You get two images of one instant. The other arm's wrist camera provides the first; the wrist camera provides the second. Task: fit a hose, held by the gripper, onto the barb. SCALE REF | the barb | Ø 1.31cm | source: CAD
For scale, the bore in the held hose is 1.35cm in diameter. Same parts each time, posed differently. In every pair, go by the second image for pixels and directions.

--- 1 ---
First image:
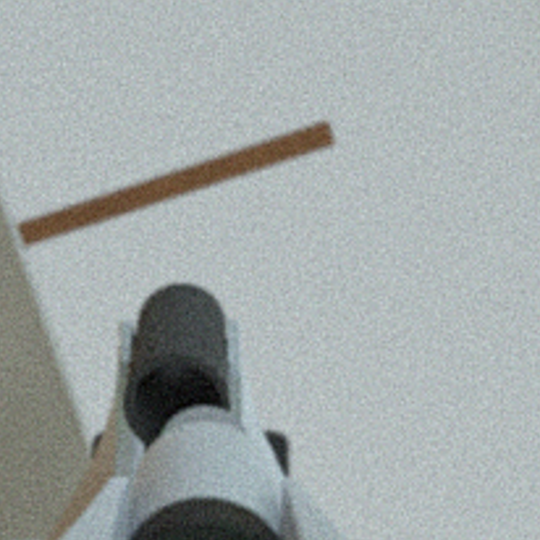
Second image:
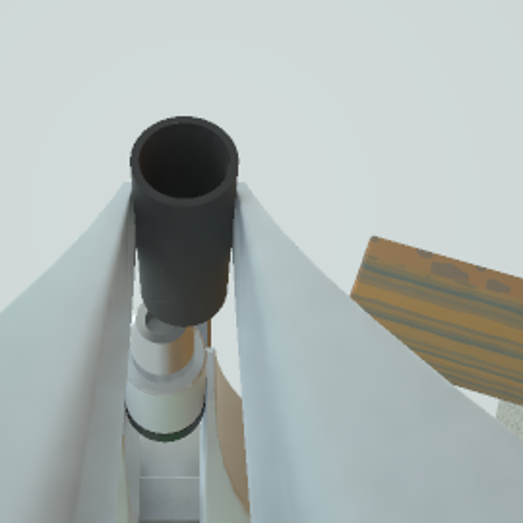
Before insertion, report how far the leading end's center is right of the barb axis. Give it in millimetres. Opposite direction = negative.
4.3
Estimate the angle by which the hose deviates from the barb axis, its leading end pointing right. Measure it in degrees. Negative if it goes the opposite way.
0.0
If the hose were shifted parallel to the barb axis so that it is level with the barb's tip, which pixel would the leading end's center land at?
(183, 314)

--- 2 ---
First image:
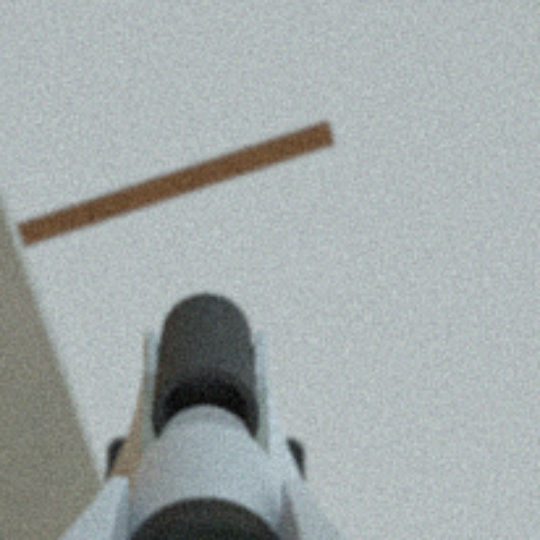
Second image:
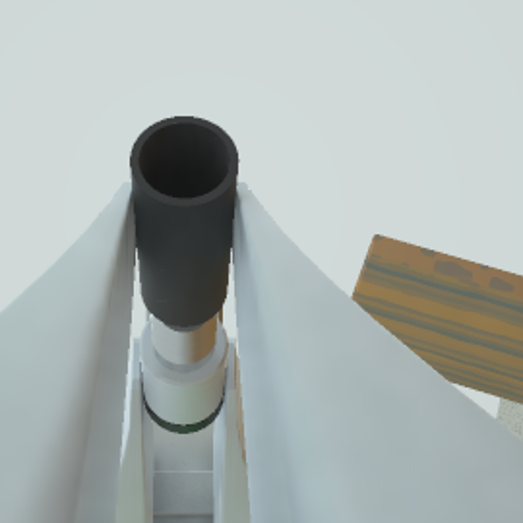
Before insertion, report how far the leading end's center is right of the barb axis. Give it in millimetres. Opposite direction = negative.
0.0
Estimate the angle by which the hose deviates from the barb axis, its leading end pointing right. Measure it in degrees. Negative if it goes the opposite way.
0.0
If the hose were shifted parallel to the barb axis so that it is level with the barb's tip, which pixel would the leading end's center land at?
(184, 307)

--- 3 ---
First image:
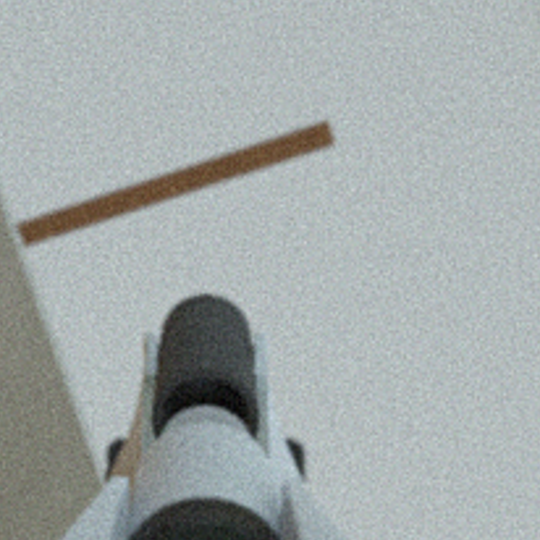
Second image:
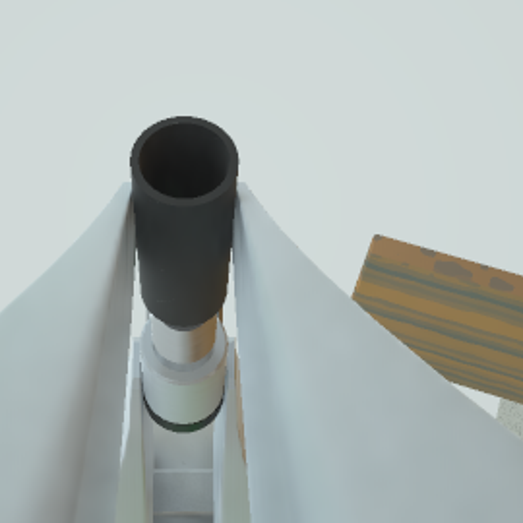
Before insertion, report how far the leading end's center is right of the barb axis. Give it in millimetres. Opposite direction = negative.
0.0
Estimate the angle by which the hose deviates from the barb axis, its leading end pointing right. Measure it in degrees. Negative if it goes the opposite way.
0.0
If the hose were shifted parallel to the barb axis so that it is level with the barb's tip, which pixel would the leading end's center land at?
(183, 307)

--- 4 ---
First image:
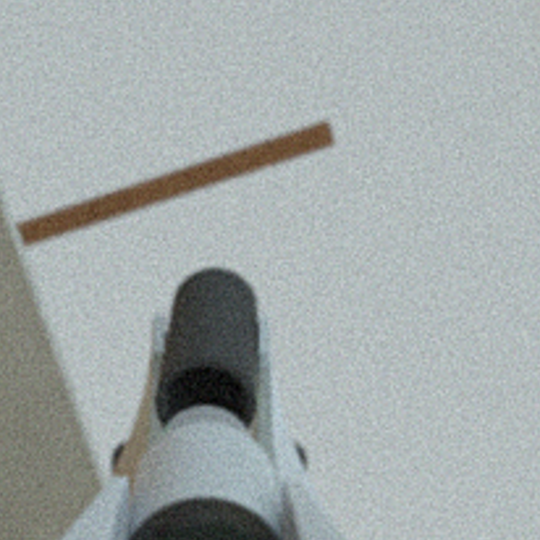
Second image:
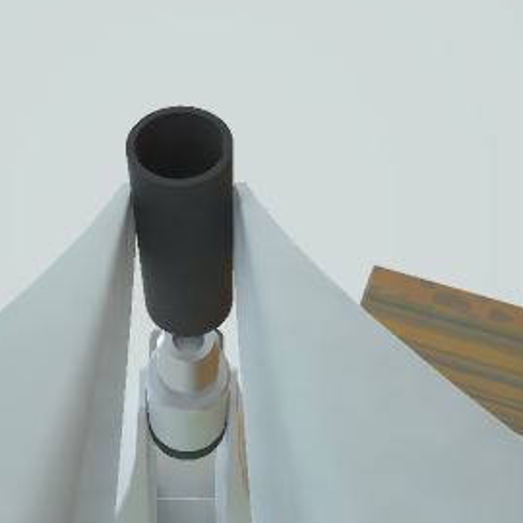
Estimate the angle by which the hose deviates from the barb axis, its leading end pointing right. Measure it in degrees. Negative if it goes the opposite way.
2.4
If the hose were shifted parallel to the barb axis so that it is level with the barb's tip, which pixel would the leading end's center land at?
(188, 348)
